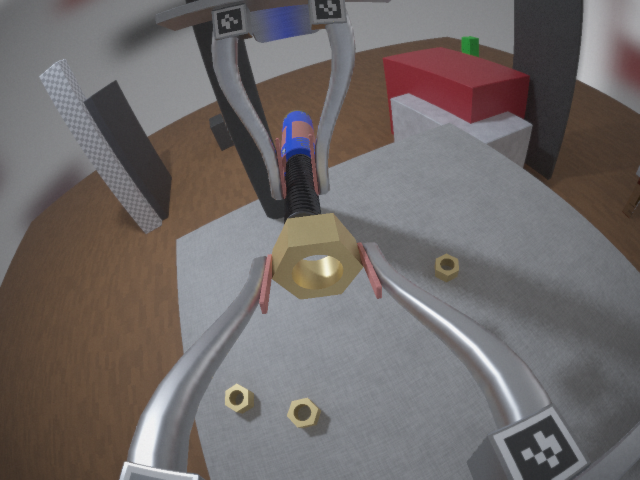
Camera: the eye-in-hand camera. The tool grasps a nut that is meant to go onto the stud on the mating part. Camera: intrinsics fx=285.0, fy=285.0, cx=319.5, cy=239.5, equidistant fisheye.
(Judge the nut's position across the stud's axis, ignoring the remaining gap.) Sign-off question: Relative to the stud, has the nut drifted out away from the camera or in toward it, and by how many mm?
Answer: In toward the camera, 6.3 mm
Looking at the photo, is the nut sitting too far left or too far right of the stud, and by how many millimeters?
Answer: Too far right, 4.1 mm
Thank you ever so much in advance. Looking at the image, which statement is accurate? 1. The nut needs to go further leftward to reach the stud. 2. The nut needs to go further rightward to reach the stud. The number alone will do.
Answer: 1
